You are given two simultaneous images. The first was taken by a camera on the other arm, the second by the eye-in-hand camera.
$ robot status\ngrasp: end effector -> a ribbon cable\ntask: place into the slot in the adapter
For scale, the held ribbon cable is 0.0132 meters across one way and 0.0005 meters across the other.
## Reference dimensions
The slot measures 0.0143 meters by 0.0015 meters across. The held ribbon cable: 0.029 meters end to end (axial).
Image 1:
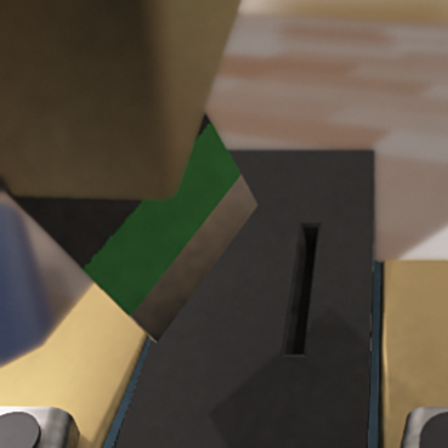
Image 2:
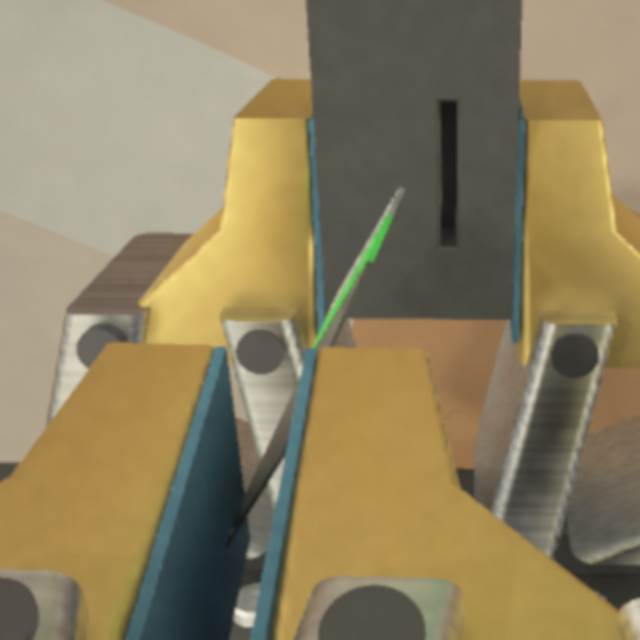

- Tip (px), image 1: (208, 267)
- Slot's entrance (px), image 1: (303, 282)
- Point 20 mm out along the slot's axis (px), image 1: (278, 94)
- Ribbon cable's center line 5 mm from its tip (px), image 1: (182, 231)
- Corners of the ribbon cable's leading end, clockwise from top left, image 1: (252, 204), (257, 205), (158, 341), (153, 339)
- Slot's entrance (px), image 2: (448, 177)
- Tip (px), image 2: (370, 241)
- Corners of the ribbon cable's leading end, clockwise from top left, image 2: (399, 187), (404, 189), (344, 292), (339, 289)
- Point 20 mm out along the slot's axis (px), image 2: (442, 293)
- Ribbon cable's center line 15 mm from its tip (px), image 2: (315, 361)
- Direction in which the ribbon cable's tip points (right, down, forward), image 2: [0.20, -0.54, 0.82]
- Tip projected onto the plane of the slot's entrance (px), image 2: (376, 211)
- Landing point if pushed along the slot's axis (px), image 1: (221, 314)

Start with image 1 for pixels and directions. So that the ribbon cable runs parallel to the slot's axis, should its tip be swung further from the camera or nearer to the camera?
Nearer

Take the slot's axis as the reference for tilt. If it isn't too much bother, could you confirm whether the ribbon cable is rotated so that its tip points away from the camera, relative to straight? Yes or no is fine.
Yes

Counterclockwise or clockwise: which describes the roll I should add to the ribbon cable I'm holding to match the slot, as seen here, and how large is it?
Counterclockwise, 27°.

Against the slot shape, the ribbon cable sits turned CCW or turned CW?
CW

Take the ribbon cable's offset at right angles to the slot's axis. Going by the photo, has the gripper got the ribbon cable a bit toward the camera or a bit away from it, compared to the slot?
A bit toward the camera, 1.3 mm.

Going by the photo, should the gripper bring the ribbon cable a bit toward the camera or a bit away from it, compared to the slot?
A bit away from the camera, 1.3 mm.

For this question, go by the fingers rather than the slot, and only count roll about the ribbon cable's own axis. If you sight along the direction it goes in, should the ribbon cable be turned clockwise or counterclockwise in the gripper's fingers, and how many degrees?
Counterclockwise, 25 degrees

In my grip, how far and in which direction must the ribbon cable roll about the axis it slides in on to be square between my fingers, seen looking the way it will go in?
25° counterclockwise

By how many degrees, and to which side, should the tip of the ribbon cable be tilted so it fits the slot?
12° to the left

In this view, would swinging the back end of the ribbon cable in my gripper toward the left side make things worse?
Yes

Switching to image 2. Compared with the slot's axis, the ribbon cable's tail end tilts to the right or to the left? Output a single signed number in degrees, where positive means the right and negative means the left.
-9

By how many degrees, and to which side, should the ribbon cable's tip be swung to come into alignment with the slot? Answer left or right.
9 degrees, left
